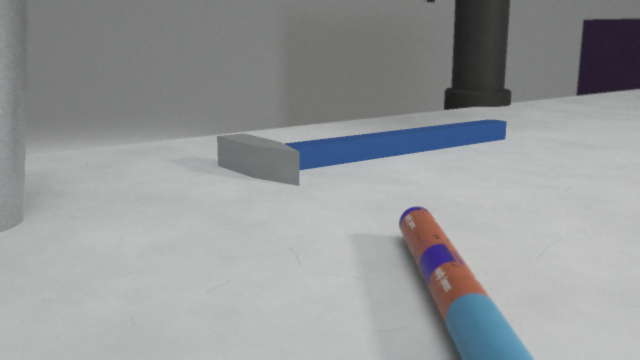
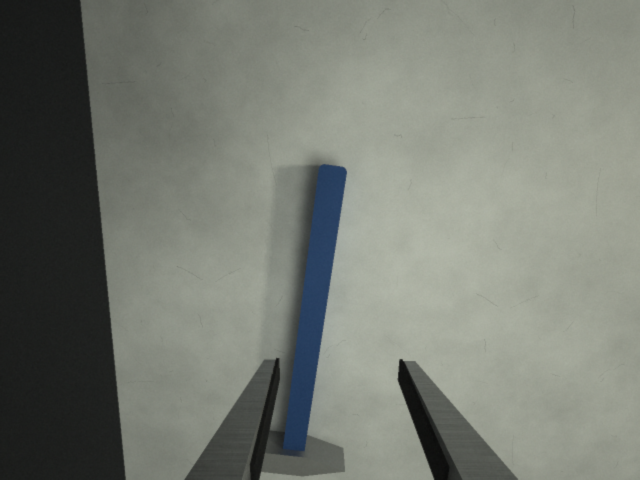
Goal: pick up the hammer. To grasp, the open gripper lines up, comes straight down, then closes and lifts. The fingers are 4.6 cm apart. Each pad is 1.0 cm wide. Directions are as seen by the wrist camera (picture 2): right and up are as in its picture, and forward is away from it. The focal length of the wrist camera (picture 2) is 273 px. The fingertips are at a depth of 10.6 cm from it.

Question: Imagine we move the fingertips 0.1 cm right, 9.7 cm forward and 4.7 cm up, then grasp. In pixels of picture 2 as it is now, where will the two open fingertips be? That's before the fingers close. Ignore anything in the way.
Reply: (300, 244) and (362, 244)

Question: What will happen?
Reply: It swings in the fingers, since they grip too far from its center of mass.
